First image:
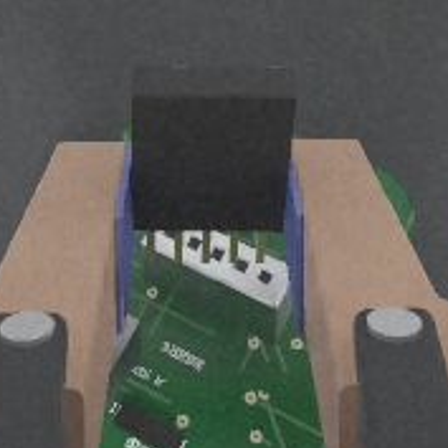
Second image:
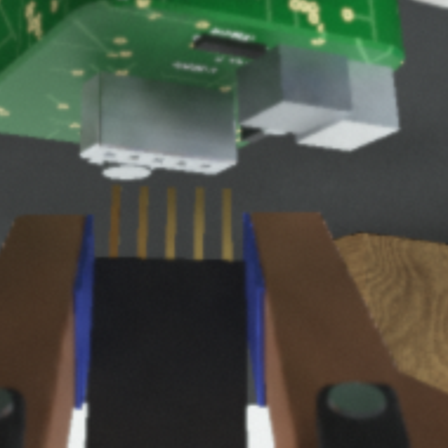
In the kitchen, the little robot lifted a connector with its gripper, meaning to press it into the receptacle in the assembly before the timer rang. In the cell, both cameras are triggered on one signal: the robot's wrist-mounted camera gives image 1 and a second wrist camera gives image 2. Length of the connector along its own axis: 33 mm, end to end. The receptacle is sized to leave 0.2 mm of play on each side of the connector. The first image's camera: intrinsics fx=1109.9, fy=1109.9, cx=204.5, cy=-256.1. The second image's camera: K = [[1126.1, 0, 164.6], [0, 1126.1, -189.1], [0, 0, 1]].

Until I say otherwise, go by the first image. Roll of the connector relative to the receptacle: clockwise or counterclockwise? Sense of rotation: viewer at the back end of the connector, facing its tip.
counterclockwise
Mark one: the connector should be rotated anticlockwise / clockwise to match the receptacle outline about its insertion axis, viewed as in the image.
clockwise
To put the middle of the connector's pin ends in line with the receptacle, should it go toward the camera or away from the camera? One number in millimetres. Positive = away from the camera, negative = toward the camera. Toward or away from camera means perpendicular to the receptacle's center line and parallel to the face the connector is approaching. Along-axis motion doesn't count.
+3.4
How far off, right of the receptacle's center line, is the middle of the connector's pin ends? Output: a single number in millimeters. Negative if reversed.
-1.5
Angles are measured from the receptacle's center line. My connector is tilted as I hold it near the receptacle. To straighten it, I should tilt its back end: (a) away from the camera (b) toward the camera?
b
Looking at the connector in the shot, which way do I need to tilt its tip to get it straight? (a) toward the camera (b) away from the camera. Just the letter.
b
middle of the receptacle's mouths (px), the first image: (217, 253)
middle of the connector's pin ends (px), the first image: (205, 259)
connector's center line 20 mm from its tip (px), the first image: (210, 156)
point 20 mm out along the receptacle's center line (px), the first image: (216, 160)
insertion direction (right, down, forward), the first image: [0.01, 0.83, 0.56]
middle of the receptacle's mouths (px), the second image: (159, 161)
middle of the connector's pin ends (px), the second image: (171, 187)
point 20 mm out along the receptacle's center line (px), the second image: (160, 327)
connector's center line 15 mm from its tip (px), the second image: (169, 317)
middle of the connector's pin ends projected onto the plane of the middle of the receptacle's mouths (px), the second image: (171, 153)
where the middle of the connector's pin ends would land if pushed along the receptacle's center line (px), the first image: (205, 277)
